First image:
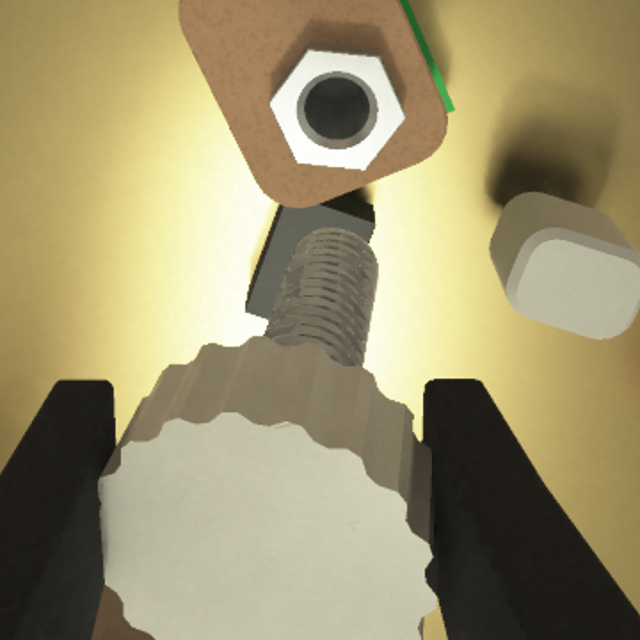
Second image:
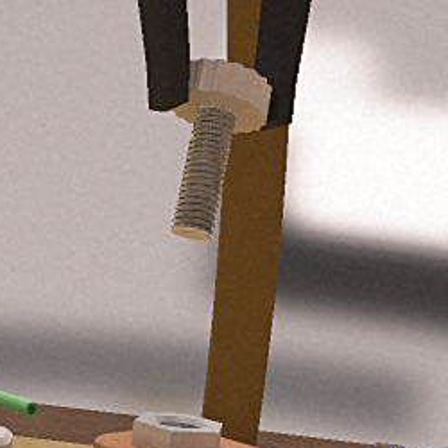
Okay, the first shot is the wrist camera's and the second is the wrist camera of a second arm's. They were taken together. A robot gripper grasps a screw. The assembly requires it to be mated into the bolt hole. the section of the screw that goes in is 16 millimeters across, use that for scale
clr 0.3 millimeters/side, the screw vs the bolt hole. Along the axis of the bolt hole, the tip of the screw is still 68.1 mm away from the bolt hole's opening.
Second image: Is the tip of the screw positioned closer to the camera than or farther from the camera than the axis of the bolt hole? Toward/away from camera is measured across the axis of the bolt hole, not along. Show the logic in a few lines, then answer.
The second image: tip at [191, 235], bolt hole at [179, 421]
The first image: tip at [335, 266], bolt hole at [337, 110]
Let g be the gap along the axis, d the offset away from the second image's camera, and s the offset to the right in the second image
s ≈ -3.2 mm
In the second image it looks 68.3 mm out along the axis: 0.98 g + 0.2 d = 68.3
In the first image it looks 27.4 mm out along the axis: 0.28 g + 0.83 d - 0.48 s = 27.4
Solving: g = 68.0 mm, d = 8.2 mm
Answer: Farther
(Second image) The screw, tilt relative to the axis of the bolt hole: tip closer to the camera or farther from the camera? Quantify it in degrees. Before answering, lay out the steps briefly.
If it were straight, the screw would be seen about 96° from end-on
It's seen about 103° from end-on
Its rear end leans 103 - 96 = 7° farther from the camera, so its tip points closer to the camera
Answer: Closer, 7°
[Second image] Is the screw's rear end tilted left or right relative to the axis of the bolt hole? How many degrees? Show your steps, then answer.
Tip at [191, 235]
50 mm back along its center line: [216, 114]
If it were straight, that would be at [203, 107]
The difference has a component of 13.3 px right
At about 2.67 px/mm, that's 13.3 / 2.67 = 5.0 mm
Its rear end leans asin(5.0 / 50) = 6° that way, so its tip points left
Answer: Right, 6°
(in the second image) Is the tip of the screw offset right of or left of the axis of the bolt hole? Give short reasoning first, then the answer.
Tip at [191, 235], bolt hole at [179, 421]
Gap along the axis ≈ 68.1 mm
Pushed straight in, it lands at [171, 416]
Its miss has a component of 8.6 px left
Scale that way ≈ 2.7 px/mm
Offset = 8.6 / 2.7 = 3.2 mm
Answer: Left
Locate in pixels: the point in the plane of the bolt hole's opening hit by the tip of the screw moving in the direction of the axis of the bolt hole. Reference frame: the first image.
[333, 143]
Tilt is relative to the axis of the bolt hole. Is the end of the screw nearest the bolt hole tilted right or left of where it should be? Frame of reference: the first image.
right
